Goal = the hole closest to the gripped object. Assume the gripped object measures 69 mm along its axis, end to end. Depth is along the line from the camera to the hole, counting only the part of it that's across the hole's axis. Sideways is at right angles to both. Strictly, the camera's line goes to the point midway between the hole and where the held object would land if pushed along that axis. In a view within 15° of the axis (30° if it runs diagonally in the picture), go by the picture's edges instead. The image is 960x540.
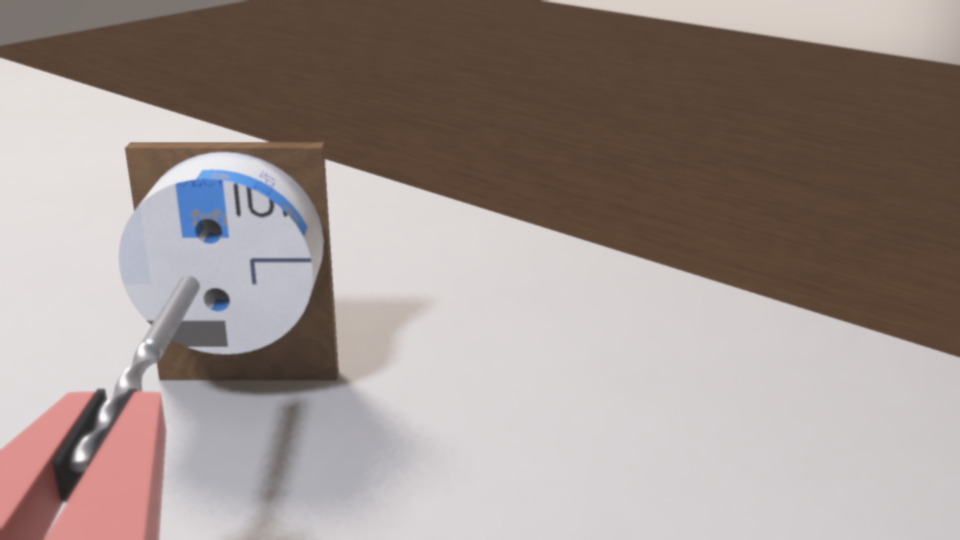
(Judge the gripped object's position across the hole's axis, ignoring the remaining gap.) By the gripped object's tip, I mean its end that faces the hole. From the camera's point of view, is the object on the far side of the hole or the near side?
The far side
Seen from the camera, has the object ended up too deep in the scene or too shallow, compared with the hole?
Too deep
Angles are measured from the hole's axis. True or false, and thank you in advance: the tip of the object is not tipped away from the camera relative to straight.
False
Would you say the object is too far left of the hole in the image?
No
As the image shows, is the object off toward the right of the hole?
Yes
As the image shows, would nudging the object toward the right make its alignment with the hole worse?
Yes
